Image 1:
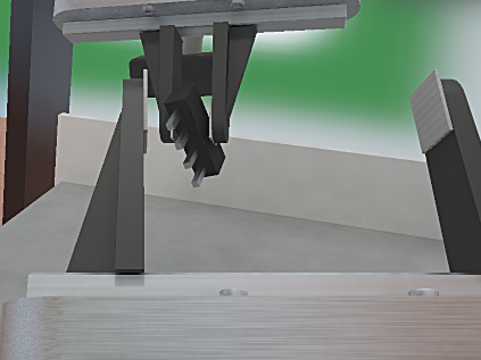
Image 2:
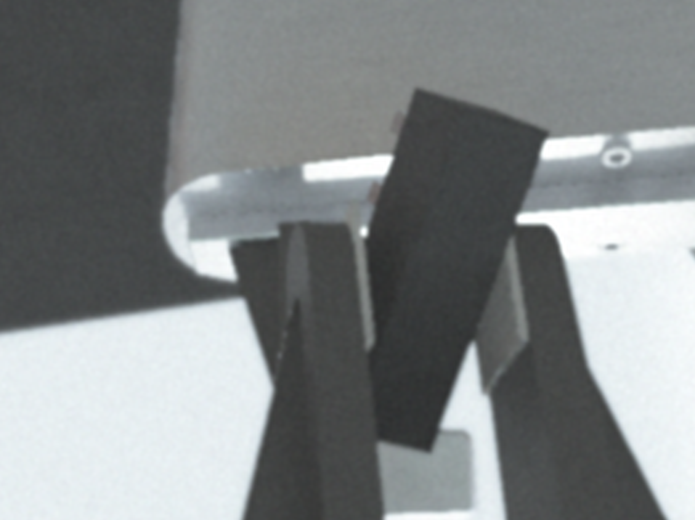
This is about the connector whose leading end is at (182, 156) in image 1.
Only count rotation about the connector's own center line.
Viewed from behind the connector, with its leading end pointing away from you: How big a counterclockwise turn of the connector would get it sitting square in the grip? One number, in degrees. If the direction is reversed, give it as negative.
16

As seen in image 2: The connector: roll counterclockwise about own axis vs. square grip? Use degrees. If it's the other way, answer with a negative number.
-16

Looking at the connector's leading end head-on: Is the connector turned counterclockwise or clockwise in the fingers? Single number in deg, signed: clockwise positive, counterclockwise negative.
-16
